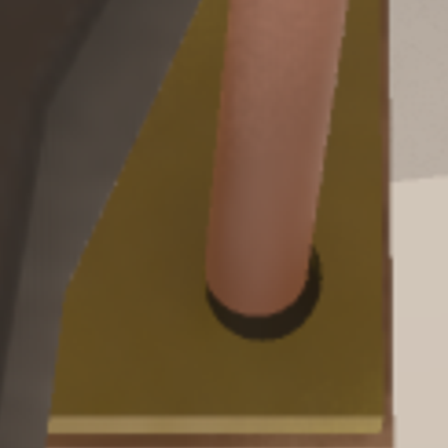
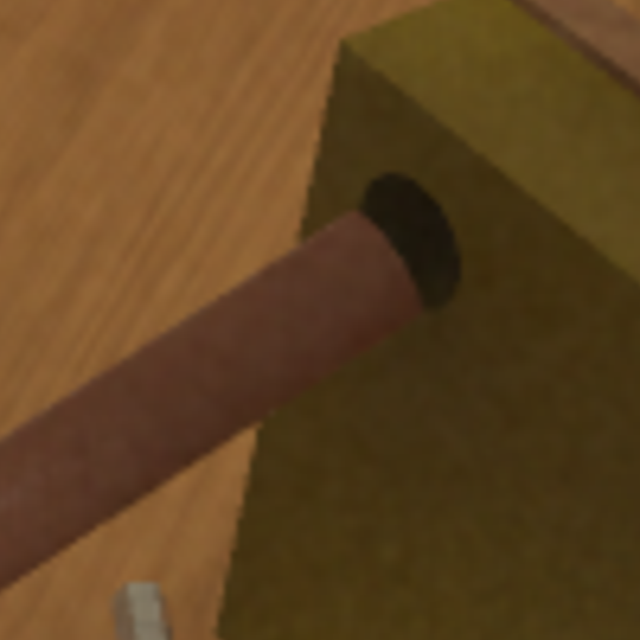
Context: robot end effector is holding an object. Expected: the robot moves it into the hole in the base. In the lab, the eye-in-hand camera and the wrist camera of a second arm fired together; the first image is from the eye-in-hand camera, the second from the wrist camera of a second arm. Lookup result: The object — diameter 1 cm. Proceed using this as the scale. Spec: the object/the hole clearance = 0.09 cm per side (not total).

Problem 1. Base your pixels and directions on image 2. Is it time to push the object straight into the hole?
Not yet. Tilt the object's tail end 9° up in the image and 20° towards the camera, pivoting on its tip. Move the object 0.8 mm up in the image. Then slide it straight in.
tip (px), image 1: (255, 267)
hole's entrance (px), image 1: (263, 278)
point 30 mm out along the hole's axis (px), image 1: (253, 218)
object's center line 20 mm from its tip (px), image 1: (270, 149)
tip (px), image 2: (383, 264)
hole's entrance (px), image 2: (409, 242)
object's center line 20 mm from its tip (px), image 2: (175, 400)
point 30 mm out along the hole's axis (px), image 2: (111, 375)
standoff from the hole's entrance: 3.2 mm
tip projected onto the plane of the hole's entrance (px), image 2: (413, 251)
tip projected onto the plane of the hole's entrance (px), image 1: (256, 273)
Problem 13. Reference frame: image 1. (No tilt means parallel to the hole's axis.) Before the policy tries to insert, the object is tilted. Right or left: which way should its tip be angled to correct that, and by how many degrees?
Right, 5 degrees
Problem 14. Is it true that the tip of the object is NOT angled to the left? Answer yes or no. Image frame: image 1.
no
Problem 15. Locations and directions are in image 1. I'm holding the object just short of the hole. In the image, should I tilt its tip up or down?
Up
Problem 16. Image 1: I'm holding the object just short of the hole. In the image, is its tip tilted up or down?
Down
